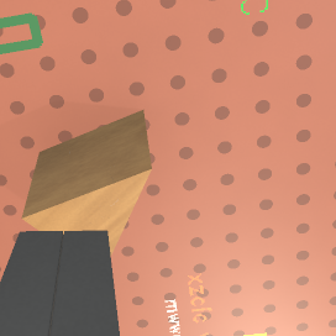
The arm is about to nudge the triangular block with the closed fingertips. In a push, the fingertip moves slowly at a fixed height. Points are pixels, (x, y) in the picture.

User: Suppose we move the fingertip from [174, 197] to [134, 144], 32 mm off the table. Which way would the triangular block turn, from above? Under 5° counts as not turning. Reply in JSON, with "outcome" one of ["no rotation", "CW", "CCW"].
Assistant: {"outcome": "CCW"}
